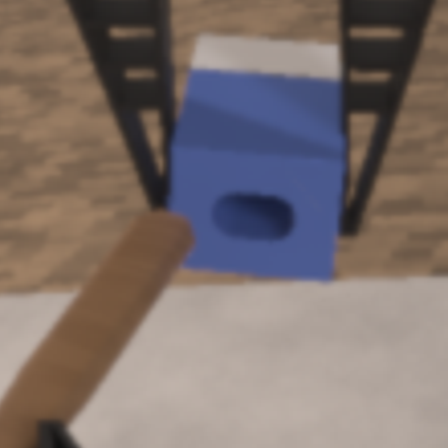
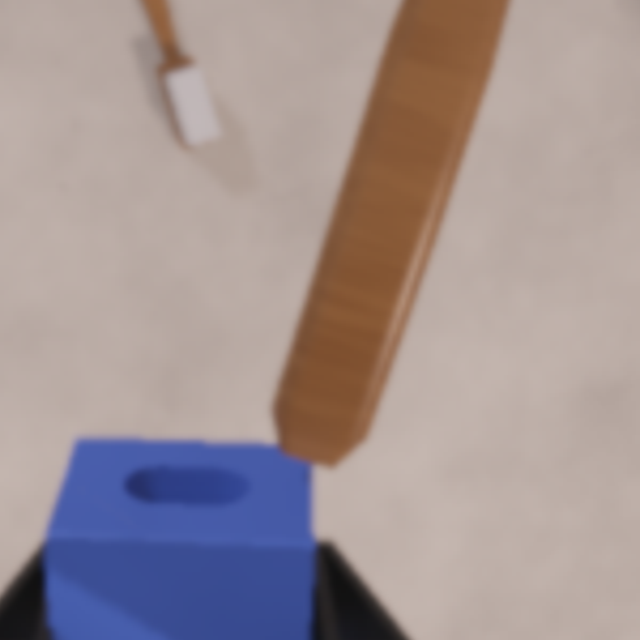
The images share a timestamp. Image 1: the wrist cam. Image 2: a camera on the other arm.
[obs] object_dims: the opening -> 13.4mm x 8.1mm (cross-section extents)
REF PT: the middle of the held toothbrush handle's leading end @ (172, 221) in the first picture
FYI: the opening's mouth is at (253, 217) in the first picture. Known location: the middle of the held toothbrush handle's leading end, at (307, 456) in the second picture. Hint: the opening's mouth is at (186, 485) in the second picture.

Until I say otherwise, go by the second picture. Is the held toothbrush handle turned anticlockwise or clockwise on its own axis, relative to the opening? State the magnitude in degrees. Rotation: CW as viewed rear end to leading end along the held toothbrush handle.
3 deg clockwise
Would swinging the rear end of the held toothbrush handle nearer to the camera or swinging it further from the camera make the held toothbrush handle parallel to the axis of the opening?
Nearer
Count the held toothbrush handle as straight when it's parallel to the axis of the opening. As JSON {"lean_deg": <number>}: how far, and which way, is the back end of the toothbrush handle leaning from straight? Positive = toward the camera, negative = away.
{"lean_deg": -5}
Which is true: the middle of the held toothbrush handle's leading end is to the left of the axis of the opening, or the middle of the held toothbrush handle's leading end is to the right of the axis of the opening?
Right
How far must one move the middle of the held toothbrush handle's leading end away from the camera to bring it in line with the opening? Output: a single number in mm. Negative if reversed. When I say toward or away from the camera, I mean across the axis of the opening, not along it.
0.4
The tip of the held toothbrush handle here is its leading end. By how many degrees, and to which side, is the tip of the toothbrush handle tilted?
15° to the left
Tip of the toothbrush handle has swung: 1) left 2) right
1
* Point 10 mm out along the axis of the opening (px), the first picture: (250, 246)
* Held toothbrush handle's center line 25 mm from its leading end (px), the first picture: (109, 309)
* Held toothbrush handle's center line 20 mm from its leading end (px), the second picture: (367, 276)
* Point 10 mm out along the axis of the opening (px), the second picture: (186, 399)
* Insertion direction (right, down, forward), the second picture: [0.00, 0.85, 0.53]
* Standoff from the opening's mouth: 3.9 mm
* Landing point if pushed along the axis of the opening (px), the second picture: (306, 489)
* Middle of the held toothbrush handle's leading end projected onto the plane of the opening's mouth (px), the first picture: (174, 210)
